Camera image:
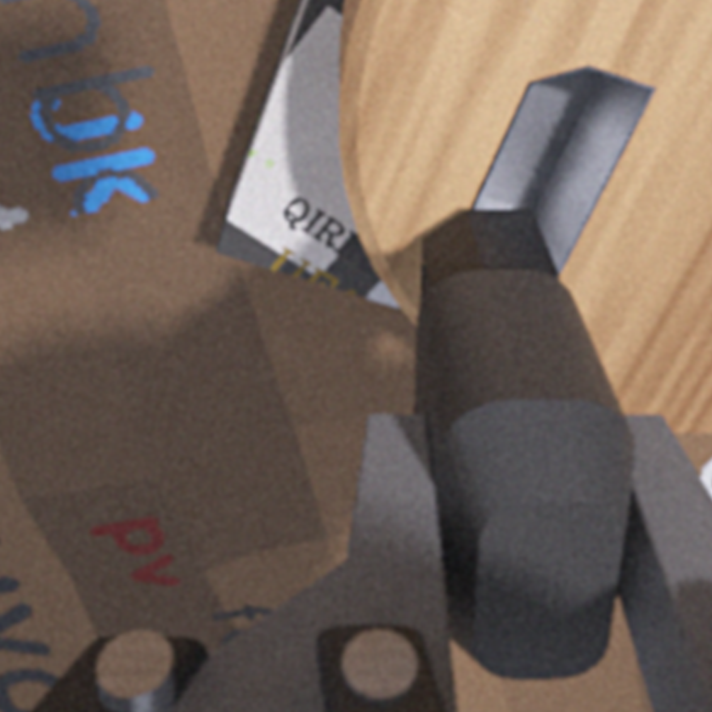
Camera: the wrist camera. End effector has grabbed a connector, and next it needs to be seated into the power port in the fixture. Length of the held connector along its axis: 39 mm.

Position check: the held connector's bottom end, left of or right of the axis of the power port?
Left
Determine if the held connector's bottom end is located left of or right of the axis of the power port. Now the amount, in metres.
0.012 m left
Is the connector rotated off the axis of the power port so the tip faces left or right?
Left
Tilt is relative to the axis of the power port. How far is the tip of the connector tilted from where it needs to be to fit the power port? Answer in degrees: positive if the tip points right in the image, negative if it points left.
-2°
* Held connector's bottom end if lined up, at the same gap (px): (554, 177)
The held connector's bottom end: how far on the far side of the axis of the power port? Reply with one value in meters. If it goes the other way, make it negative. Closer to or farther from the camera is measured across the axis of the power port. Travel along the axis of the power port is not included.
0.012
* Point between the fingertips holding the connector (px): (511, 467)
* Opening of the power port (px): (551, 169)
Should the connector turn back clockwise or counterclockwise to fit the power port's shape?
clockwise
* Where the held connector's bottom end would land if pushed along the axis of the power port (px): (470, 293)
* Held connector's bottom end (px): (471, 302)
